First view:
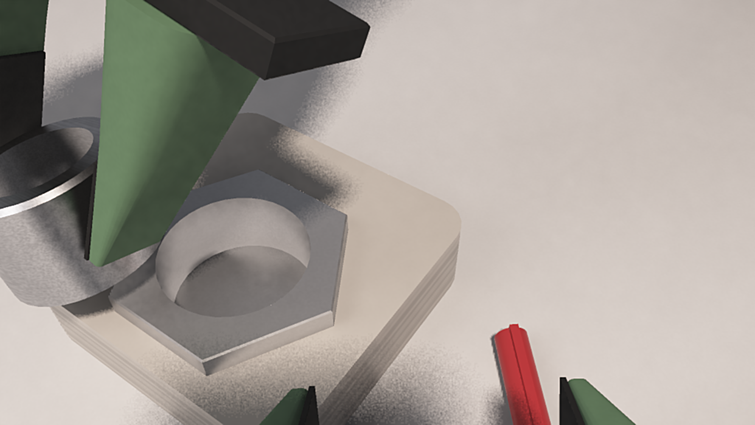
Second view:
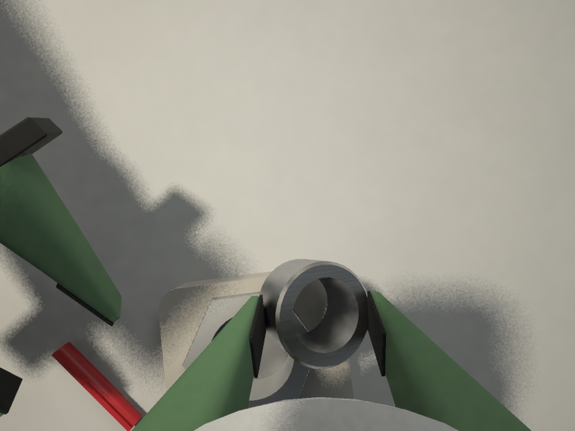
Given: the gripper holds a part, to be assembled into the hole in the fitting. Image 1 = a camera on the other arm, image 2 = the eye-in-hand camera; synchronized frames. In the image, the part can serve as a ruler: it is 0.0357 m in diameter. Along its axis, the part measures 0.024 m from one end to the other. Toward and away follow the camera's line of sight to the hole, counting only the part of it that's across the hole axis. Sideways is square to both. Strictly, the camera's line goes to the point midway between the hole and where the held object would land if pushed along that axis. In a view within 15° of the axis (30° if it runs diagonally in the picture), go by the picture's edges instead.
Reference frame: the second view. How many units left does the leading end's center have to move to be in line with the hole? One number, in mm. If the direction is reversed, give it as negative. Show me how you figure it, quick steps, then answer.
Leading end at (300, 302), hole at (251, 356)
Gap along the axis ≈ 6.4 mm
Pushed straight in, it lands at (299, 299)
Its miss has a component of 50.5 px right
Scale that way ≈ 2.35 px/mm
Offset = 50.5 / 2.35 = 21.5 mm
Answer: 21.5

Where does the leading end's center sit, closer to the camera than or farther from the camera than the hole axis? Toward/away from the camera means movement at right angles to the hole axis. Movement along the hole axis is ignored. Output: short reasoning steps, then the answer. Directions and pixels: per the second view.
The second view: leading end at (300, 302), hole at (251, 356)
The first view: leading end at (90, 248), hole at (233, 252)
Let g be the gap along the axis, d the offset away from the second view's camera, and s the offset to the right in the second view
s ≈ 21.5 mm
In the second view it looks -22.2 mm out along the axis: 0.35 g + 0.92 d - 0.2 s = -22.2
In the first view it looks 8.8 mm out along the axis: 0.66 g + 0.41 d + 0.63 s = 8.8
Solving: g = 6.4 mm, d = -21.9 mm
Answer: closer

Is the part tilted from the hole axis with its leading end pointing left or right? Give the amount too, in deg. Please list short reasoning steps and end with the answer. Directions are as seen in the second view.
Leading end at (300, 302)
20 mm back along its center line: (321, 312)
If it were straight, that would be at (305, 314)
The difference has a component of 16.0 px right
At about 2.86 px/mm, that's 16.0 / 2.86 = 5.6 mm
Its rear end leans asin(5.6 / 20) = 16° that way, so its leading end points left
Answer: left, 16°

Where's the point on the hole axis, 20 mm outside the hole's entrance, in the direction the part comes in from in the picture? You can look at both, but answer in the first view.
(218, 193)

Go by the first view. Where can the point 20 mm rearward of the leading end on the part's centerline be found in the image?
(44, 176)

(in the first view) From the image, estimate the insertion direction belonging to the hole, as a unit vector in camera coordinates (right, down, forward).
[0.00, 0.68, 0.73]

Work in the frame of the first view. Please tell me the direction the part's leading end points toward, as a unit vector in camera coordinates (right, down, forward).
[0.23, 0.78, 0.59]

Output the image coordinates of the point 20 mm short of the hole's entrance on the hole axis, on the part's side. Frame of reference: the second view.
(248, 377)

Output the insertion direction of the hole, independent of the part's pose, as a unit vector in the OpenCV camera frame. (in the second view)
[-0.05, 0.07, 1.00]

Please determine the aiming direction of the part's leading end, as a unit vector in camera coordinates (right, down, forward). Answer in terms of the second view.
[-0.33, 0.10, 0.94]

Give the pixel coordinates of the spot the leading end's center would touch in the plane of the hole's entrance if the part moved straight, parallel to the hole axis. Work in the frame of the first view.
(99, 266)

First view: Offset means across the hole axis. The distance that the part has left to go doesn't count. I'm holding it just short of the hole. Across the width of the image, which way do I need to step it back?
To the right.

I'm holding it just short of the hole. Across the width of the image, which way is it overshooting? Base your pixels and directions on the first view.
To the left.
